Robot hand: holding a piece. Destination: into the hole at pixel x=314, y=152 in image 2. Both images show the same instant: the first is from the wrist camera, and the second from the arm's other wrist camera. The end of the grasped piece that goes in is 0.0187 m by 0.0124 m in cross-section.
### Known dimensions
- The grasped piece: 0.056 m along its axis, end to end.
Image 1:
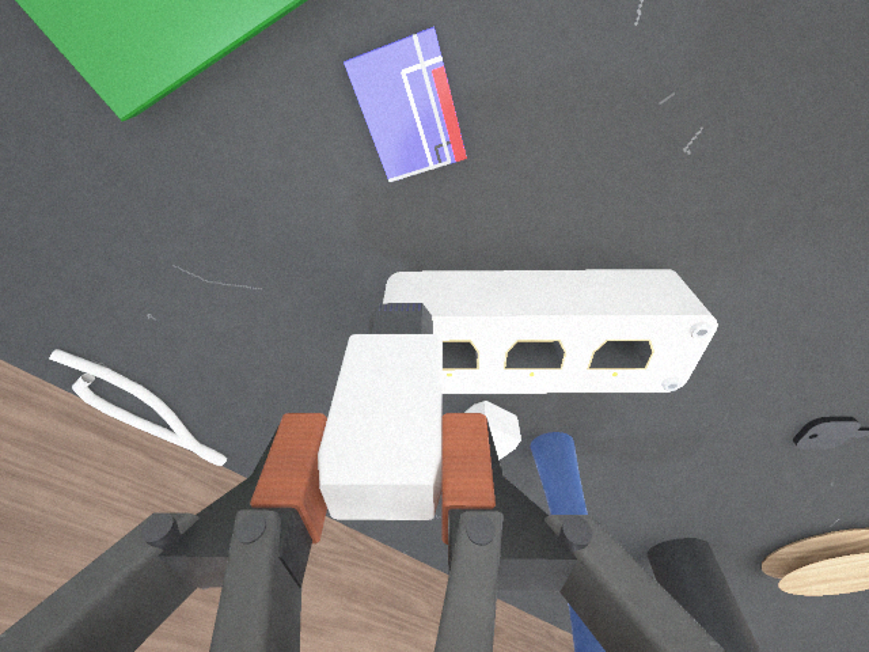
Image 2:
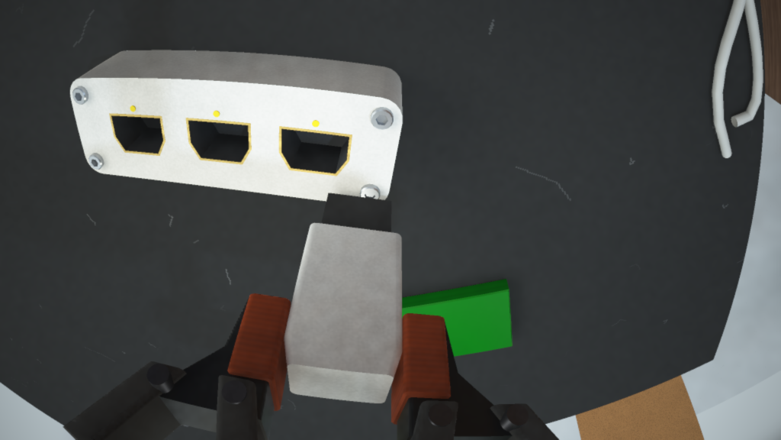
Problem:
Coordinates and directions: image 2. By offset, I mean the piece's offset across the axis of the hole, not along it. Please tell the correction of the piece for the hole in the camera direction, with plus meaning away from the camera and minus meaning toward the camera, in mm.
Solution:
-16.2 mm

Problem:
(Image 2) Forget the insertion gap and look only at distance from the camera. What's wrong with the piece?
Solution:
Too far from the camera.

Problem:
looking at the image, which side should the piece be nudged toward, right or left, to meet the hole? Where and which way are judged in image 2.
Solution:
left

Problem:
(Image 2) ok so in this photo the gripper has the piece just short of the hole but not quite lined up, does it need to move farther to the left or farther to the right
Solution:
farther to the left
